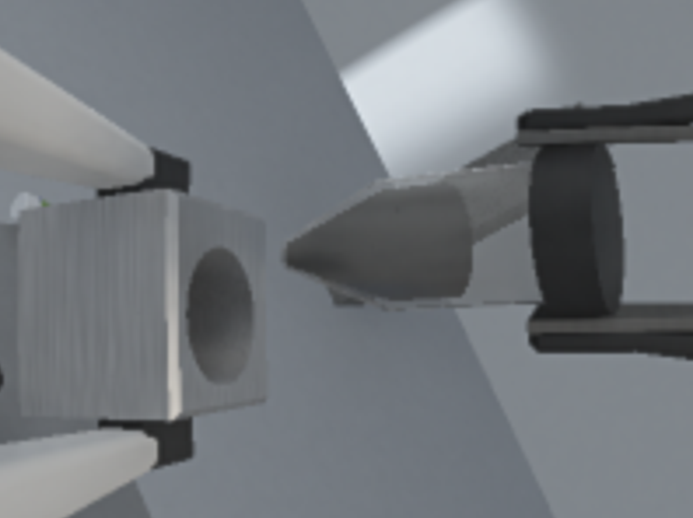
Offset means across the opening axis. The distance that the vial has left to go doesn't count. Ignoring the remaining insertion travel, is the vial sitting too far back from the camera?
Yes.

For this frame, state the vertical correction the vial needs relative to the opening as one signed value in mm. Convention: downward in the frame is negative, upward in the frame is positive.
-11.1 mm

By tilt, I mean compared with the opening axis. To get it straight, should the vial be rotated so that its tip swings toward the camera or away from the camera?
Toward the camera

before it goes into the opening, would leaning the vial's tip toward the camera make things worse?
no

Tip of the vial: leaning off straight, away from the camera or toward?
Away

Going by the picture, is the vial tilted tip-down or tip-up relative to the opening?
tip-down

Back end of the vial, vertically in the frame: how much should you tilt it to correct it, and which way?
1.6°, down
